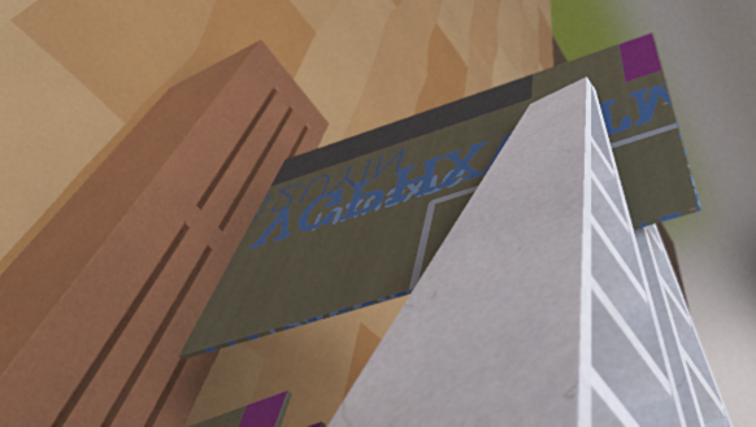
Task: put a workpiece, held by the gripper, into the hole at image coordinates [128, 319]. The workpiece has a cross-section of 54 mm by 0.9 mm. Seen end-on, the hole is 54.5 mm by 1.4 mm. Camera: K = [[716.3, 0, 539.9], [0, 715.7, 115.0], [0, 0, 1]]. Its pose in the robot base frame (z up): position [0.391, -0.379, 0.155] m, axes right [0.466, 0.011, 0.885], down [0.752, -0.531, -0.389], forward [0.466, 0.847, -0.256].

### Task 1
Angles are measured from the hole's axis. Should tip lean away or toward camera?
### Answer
away

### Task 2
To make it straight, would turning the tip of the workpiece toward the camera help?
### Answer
No

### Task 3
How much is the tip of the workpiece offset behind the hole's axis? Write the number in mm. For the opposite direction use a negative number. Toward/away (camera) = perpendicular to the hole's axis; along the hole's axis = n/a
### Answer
8

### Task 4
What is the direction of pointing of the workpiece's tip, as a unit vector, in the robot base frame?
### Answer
[-0.10, 0.00, -0.99]

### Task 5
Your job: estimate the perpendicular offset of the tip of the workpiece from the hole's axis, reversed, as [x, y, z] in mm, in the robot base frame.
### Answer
[0.0, -9.5, 0.0]

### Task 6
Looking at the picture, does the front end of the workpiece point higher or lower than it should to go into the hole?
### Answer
higher

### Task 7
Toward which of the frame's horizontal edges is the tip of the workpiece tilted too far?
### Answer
Toward the top edge

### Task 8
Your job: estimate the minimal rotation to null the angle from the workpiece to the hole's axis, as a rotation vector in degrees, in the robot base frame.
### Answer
[0, -6, 0]
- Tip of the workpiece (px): (240, 243)
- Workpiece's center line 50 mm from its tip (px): (477, 167)
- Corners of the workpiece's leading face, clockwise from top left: (282, 163), (284, 166), (184, 353), (181, 349)
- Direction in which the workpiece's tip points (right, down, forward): [-0.93, 0.31, 0.21]

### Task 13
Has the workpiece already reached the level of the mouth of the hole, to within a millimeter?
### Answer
No
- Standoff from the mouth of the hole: 23 mm
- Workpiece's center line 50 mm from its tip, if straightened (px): (463, 145)
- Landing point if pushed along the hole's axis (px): (151, 282)
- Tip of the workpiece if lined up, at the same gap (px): (221, 279)
